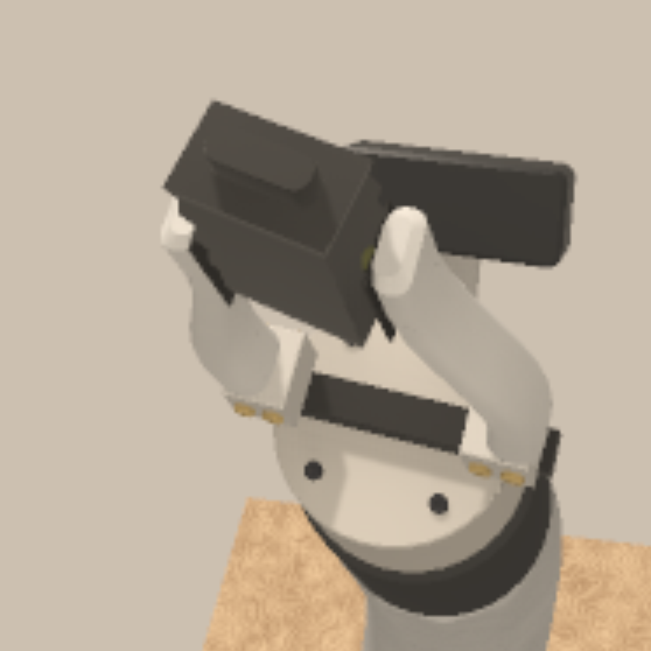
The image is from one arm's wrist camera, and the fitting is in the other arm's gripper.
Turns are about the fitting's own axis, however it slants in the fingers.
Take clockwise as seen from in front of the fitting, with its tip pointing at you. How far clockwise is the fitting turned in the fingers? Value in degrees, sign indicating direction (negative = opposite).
10

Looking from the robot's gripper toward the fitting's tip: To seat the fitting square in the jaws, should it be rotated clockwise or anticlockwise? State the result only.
clockwise

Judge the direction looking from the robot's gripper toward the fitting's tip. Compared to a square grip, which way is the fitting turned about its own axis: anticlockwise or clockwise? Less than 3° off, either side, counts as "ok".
anticlockwise

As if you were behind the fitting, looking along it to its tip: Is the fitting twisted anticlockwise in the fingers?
yes
